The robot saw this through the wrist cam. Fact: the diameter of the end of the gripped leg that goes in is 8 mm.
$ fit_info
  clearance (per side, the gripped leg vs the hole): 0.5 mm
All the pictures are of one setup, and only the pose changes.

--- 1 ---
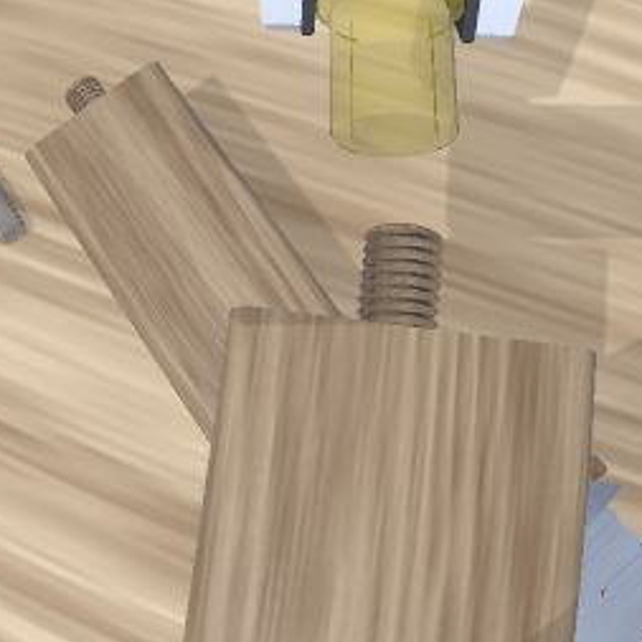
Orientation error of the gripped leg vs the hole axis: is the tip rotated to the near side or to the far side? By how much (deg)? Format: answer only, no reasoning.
Far side, 5°
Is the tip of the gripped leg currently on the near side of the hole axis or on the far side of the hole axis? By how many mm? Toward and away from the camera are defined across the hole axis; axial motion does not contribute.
Near side, 3.0 mm
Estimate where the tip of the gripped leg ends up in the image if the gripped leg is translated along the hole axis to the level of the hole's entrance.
[401, 125]

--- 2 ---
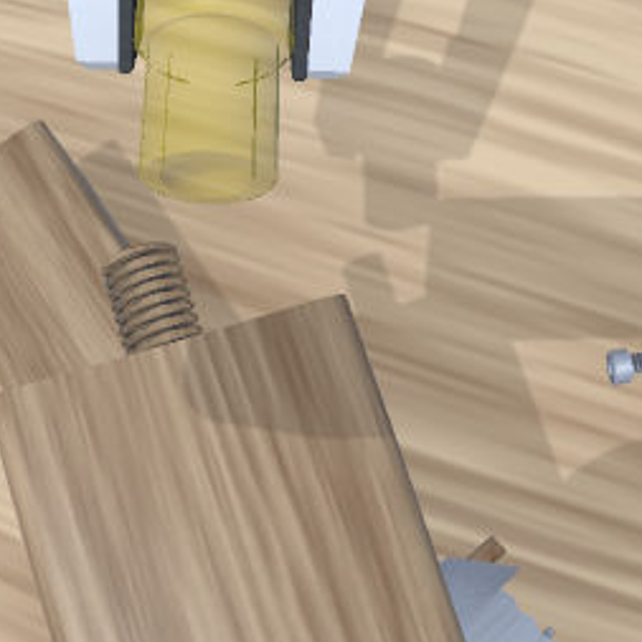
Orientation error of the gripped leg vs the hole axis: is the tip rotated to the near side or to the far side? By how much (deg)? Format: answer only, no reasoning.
Far side, 2°
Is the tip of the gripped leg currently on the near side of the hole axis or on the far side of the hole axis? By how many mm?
Far side, 4.4 mm
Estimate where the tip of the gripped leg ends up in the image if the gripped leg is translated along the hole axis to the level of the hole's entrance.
[143, 193]

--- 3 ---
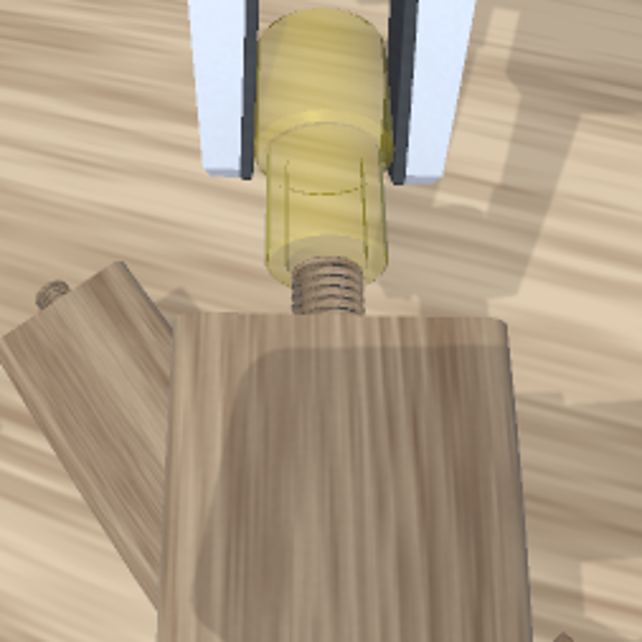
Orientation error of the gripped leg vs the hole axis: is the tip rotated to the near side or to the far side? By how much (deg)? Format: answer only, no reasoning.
0°
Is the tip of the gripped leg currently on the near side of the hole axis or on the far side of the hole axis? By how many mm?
0.0 mm
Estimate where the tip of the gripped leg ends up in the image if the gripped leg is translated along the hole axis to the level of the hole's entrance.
[327, 265]

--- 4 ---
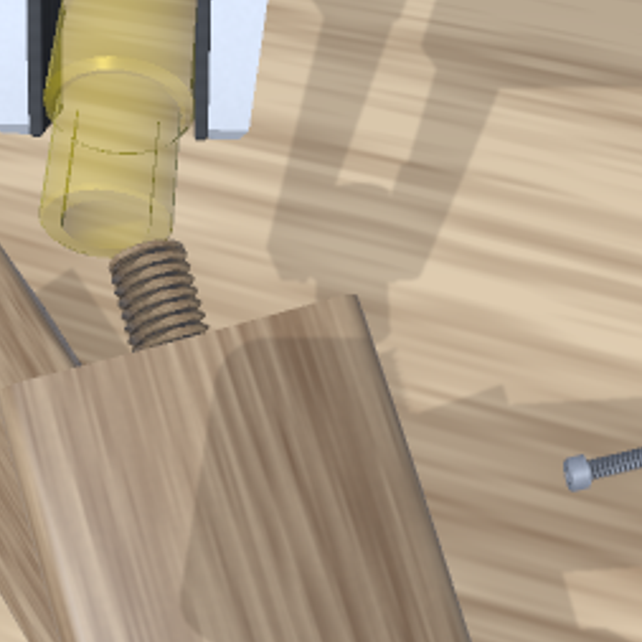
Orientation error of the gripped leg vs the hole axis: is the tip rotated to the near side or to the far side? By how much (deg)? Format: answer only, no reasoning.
Near side, 9°
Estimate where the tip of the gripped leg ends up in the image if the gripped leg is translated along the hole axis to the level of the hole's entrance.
[148, 227]

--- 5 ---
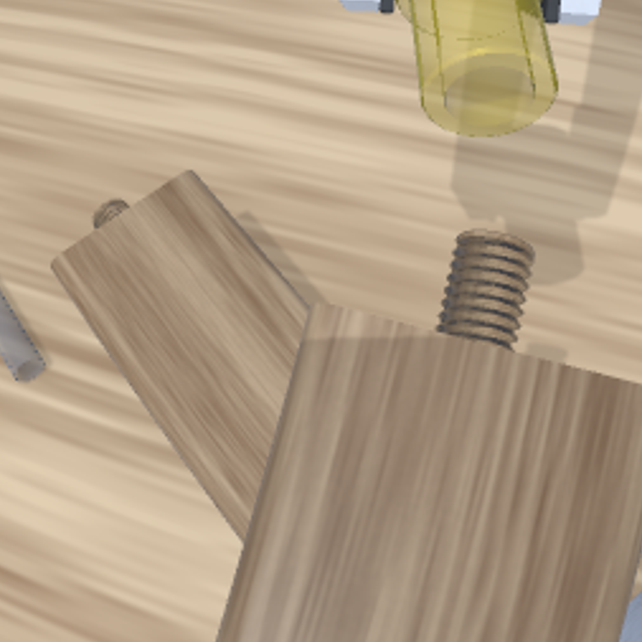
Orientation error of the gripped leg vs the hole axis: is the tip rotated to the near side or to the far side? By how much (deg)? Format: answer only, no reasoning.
Near side, 11°
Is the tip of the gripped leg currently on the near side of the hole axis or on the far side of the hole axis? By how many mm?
Far side, 7.2 mm
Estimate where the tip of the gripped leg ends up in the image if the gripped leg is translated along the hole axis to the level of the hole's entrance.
[482, 142]
